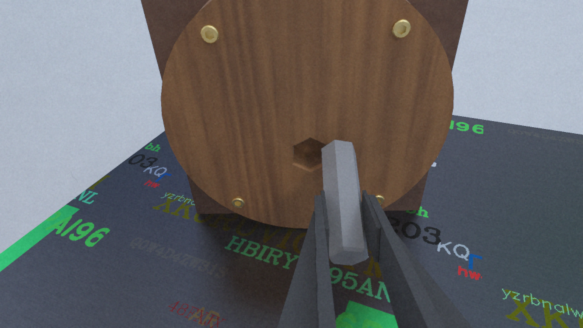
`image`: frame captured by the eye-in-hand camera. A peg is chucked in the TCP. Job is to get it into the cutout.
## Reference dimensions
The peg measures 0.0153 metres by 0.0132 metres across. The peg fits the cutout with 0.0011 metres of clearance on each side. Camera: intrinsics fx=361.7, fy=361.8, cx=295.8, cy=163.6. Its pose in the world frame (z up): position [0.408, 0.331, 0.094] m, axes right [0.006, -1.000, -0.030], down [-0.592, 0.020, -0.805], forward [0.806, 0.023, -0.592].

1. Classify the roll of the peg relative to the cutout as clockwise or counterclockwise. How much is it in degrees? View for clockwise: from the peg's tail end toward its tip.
counterclockwise, 16.3°
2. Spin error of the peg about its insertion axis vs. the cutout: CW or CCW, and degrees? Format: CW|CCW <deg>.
CCW 16.3
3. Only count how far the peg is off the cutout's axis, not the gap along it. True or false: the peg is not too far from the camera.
True
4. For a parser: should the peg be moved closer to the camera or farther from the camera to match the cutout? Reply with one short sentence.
It should be moved farther from the camera.
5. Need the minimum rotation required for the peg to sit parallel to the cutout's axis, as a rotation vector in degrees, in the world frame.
[0, 15, 1]
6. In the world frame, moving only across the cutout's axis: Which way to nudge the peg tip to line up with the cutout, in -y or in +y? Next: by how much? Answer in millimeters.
+y, 12.1 mm
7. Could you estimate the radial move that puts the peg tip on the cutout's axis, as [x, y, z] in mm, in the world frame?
[0.0, 12.1, -5.6]
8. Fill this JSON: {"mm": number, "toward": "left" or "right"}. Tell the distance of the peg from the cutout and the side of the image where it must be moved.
{"mm": 12.6, "toward": "left"}
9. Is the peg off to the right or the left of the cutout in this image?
The right
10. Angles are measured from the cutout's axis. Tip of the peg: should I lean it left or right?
Left.
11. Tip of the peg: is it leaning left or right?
Right.
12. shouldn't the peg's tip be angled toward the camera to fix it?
no
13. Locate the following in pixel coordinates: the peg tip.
[338, 149]
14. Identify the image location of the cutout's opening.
[310, 155]
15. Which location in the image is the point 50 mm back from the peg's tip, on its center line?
[347, 258]
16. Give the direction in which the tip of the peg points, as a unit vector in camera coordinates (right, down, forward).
[0.01, -0.78, 0.62]
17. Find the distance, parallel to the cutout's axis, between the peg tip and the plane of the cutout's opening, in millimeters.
4.0 mm
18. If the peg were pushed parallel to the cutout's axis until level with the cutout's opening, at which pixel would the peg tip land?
[337, 144]
